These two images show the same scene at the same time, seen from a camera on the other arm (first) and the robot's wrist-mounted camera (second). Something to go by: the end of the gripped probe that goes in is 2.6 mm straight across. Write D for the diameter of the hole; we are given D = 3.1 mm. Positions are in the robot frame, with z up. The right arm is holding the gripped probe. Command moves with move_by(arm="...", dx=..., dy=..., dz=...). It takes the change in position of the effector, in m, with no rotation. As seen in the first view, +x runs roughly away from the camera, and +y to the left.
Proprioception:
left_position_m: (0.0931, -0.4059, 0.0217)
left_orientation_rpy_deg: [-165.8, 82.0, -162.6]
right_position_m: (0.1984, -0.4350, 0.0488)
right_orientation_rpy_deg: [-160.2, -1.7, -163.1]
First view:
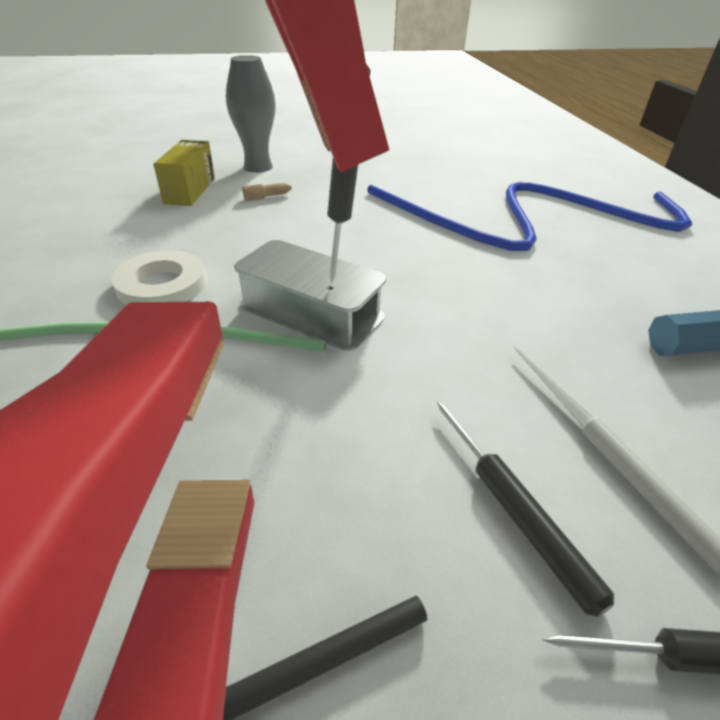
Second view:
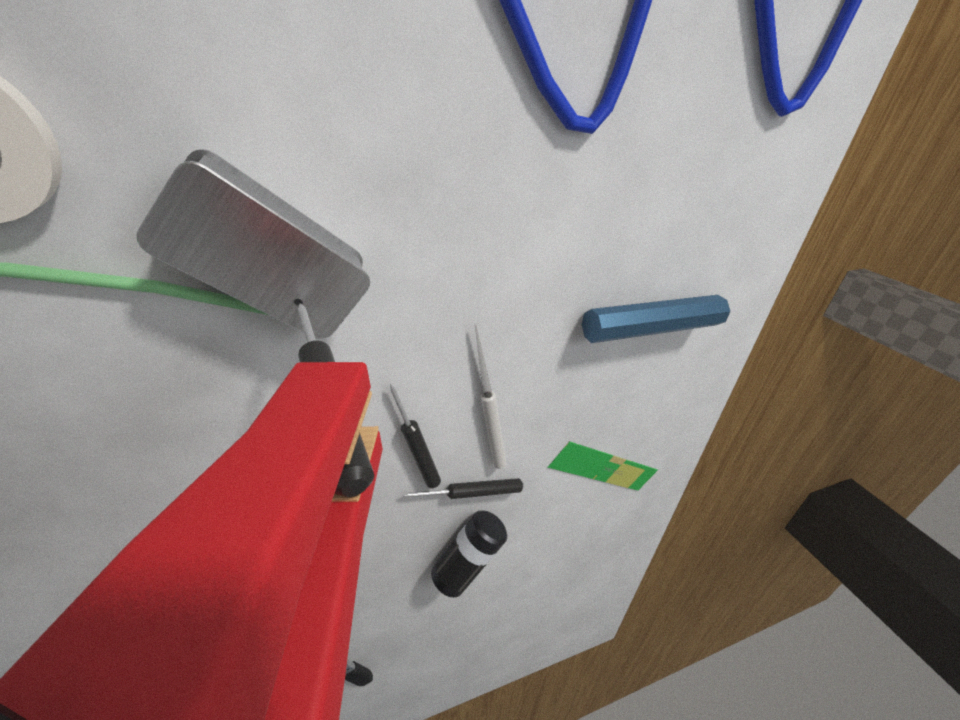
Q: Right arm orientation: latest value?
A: [-160.2, -1.7, -163.1]
